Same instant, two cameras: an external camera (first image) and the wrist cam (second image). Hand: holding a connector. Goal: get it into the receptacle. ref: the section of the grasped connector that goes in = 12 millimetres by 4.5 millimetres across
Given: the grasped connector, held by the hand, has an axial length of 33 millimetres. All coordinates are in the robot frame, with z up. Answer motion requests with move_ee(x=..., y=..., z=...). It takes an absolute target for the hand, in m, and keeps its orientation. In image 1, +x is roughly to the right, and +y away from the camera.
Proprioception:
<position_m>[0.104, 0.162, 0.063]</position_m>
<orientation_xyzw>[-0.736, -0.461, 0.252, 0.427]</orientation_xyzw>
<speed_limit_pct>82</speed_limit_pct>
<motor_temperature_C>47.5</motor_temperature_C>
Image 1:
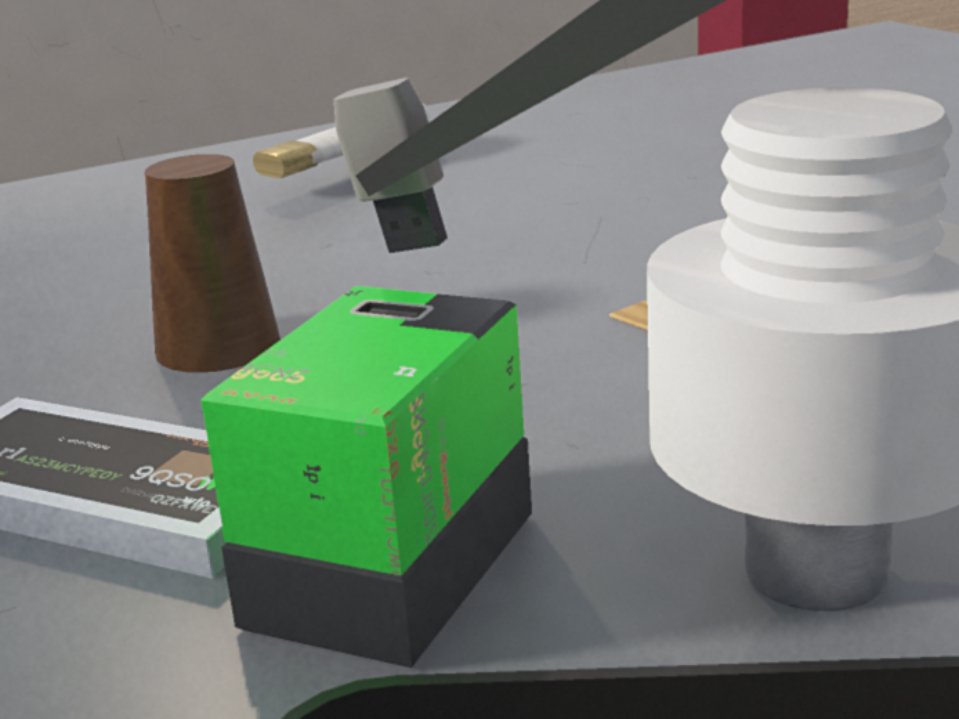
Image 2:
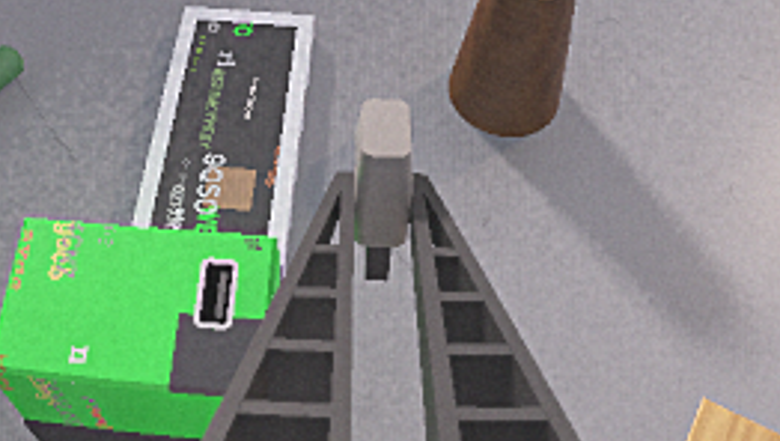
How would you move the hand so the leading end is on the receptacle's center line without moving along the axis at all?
move_ee(x=0.098, y=0.131, z=0.063)
